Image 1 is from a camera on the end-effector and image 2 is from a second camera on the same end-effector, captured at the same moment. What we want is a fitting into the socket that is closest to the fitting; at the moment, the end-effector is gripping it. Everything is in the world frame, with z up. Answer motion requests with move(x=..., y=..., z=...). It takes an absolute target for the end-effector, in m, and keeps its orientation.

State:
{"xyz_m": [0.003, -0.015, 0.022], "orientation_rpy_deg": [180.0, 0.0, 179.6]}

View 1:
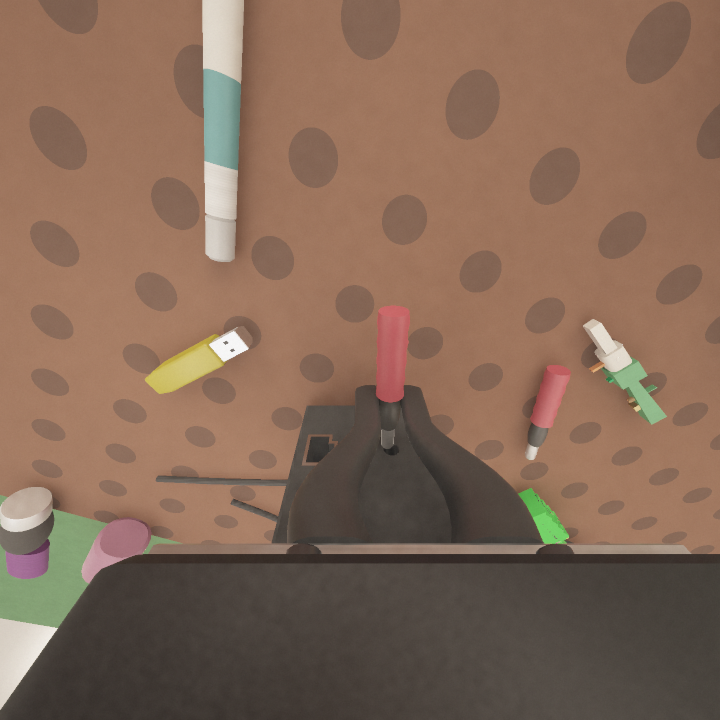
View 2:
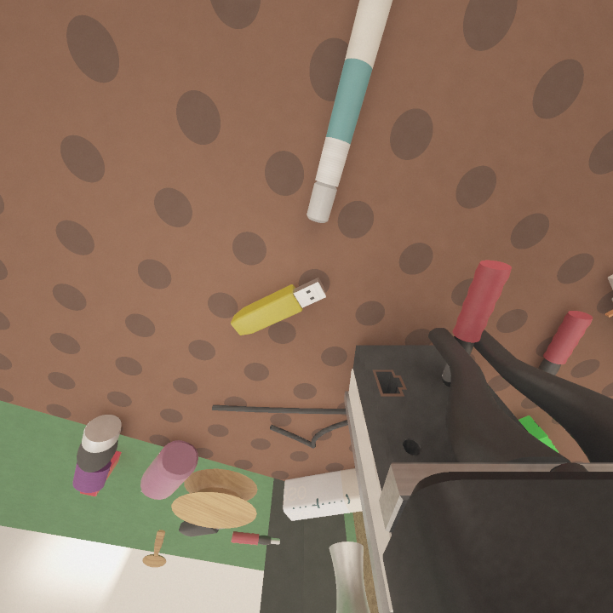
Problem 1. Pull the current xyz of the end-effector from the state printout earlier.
[0.003, -0.015, 0.022]
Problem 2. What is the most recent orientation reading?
[180.0, 0.0, 179.6]
